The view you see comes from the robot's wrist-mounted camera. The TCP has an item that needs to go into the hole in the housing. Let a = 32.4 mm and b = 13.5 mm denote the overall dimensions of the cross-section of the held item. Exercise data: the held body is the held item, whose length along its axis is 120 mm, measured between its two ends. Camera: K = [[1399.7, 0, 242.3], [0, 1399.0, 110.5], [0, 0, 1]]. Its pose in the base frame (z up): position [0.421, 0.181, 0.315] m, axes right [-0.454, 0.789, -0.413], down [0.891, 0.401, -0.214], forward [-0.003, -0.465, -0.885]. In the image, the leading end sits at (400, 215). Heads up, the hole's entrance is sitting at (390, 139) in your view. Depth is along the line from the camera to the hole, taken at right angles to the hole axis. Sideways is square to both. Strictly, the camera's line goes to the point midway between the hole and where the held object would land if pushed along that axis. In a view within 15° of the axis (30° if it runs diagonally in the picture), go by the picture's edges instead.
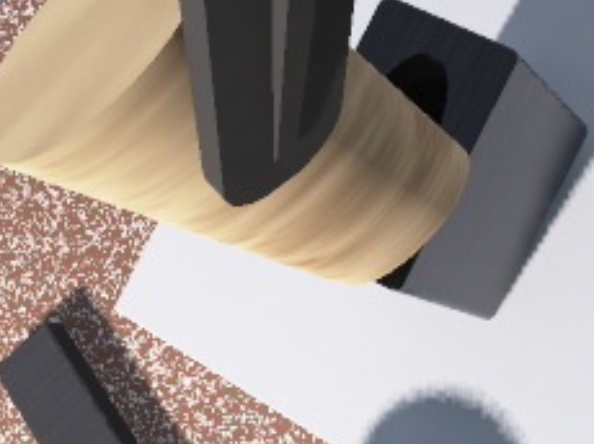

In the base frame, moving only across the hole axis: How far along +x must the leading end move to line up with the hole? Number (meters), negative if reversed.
-0.0115
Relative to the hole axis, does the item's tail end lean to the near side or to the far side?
near side
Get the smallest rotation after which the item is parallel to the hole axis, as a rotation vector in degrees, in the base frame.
[3, 2, 0]
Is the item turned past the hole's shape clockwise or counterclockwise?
clockwise
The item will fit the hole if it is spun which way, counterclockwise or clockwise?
counterclockwise
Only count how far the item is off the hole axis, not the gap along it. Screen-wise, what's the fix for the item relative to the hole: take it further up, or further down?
Take it further up on the screen.
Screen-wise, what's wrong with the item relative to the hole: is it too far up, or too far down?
It's too far down on the screen.
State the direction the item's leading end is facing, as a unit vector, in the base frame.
[0.03, -0.06, -1.00]
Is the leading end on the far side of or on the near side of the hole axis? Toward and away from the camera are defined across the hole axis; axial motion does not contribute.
near side
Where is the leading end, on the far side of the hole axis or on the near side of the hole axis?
near side
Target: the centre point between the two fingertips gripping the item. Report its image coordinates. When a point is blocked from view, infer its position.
(227, 126)
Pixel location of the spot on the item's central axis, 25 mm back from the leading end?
(360, 192)
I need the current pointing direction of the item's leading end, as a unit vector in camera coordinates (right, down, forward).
[0.35, 0.21, 0.91]
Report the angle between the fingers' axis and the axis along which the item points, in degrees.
25.7
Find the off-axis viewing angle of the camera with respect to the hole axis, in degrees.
21.9
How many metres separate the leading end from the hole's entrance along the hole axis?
0.0045 m
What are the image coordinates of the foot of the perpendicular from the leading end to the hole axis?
(382, 134)
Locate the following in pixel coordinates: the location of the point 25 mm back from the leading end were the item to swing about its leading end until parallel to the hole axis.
(351, 192)
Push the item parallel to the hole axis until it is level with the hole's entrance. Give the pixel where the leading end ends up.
(408, 219)
